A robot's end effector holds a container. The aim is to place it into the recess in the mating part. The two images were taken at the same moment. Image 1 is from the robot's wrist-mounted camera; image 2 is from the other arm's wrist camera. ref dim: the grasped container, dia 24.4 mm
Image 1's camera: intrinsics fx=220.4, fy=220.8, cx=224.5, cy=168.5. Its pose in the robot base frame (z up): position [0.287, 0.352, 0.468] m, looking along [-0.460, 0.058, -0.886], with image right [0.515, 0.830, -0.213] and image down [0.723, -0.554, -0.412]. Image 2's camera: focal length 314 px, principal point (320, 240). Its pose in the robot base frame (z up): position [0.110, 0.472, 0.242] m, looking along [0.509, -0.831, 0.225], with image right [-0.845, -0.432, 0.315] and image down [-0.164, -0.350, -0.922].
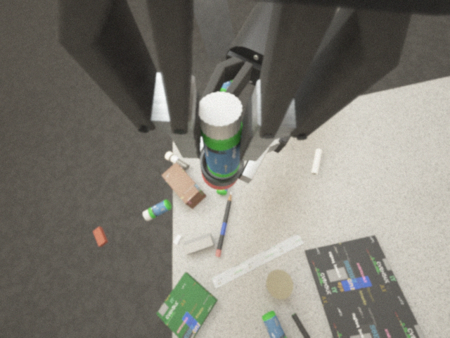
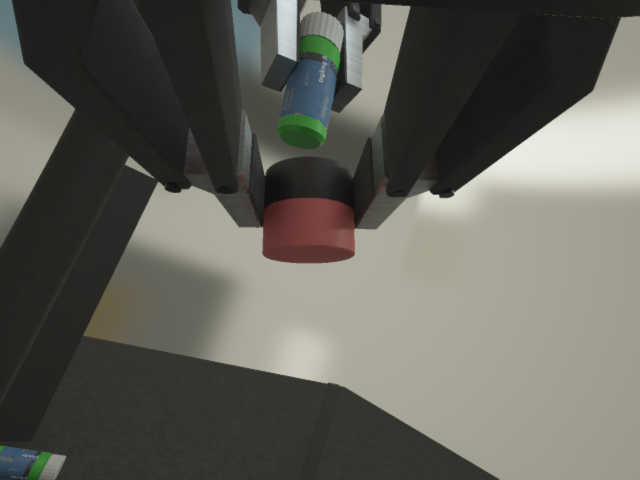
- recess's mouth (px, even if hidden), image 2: (309, 178)
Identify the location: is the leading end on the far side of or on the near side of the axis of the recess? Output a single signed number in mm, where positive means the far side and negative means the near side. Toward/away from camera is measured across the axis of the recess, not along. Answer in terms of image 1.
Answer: -10.0
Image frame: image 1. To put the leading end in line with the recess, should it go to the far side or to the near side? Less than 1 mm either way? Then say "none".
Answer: far side
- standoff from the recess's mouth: 24.5 mm
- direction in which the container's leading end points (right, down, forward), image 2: [-0.18, 0.98, -0.10]
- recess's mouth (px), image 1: (222, 161)
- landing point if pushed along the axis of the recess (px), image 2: (299, 186)
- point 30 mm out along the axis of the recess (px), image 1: (224, 149)
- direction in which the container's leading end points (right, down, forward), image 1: [0.03, 0.46, 0.89]
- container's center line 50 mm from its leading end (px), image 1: (220, 121)
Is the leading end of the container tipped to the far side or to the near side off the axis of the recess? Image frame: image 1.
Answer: near side
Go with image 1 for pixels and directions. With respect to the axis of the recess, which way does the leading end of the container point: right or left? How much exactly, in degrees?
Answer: right, 7°
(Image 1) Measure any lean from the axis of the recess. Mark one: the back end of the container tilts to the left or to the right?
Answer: left
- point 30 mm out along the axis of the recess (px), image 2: (309, 120)
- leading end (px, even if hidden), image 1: (223, 164)
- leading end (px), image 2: (300, 140)
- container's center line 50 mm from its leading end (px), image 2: (318, 49)
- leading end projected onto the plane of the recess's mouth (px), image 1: (221, 172)
